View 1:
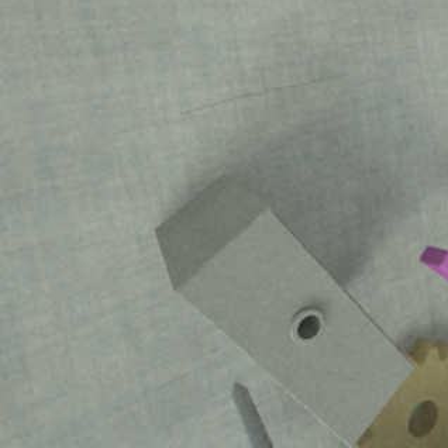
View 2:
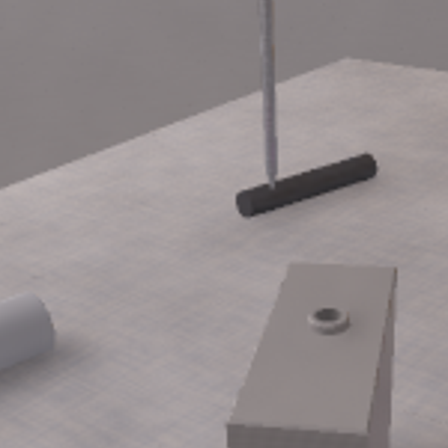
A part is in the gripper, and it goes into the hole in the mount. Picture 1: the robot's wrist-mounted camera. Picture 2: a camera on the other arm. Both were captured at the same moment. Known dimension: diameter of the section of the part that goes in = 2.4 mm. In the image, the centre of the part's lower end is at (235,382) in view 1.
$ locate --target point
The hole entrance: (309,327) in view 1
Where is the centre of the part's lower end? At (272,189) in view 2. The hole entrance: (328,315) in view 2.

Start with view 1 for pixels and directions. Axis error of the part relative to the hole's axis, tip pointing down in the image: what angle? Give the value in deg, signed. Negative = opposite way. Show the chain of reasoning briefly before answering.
Tip at (235,382)
10 mm back along its center line: (249,415)
If it were straight, that would be at (249,415)
The difference has a component of 0.0 px up in the image
At about 6.63 px/mm, that's 0.0 / 6.63 = 0.0 mm
Its tail end leans asin(0.0 / 10) = 0° that way
Answer: 0
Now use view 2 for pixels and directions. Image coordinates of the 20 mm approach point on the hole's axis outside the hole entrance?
(328,212)
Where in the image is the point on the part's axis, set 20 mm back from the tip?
(268,80)
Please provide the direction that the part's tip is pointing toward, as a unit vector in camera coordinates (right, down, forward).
[0.05, 0.84, 0.55]
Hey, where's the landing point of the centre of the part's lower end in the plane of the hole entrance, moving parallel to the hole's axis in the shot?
(275,277)
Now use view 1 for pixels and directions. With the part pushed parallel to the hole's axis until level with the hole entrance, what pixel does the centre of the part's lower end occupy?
(215,336)
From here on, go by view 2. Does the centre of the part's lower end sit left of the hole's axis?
yes
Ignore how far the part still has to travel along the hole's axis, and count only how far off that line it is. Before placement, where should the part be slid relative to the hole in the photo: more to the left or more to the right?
It should be slid more to the right.
